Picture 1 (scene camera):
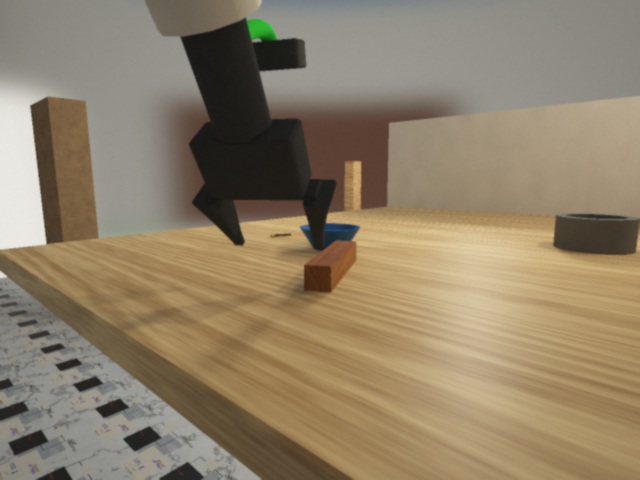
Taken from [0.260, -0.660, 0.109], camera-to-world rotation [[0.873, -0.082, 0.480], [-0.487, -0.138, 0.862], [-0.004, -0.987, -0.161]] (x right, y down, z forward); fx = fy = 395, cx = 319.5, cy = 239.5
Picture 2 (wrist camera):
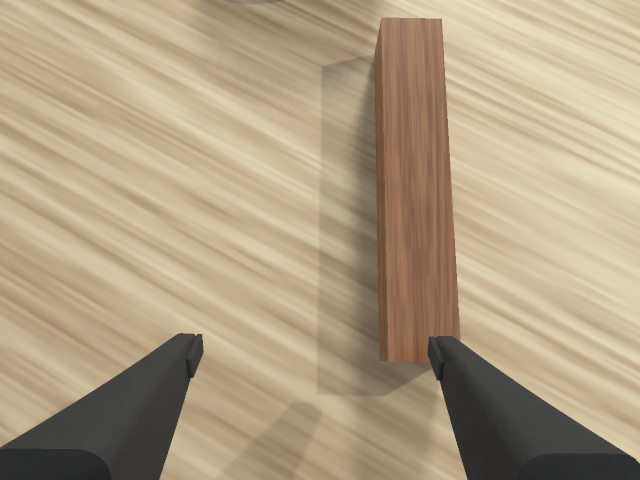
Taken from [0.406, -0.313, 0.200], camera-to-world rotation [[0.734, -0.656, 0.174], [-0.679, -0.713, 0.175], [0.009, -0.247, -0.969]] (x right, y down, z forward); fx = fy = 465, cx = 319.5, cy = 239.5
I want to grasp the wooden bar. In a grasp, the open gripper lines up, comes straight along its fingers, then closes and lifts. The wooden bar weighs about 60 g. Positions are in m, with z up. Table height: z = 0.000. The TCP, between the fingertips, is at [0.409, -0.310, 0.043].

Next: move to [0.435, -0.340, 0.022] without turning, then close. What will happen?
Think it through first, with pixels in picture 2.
Open fingertips: [321, 358] and [521, 360]
Their height above the table: 0.022 m
Way in: clear.
The fingers overlap it by 0.003 m from their tips.
Width at the pads: 0.026 m
Once gripped, the pads press on it head-on.
Weight: about 60 g
Center of mass: [411, 184]
The pads can hold that.
Answer: It's held firmly, and lifts cleanly.
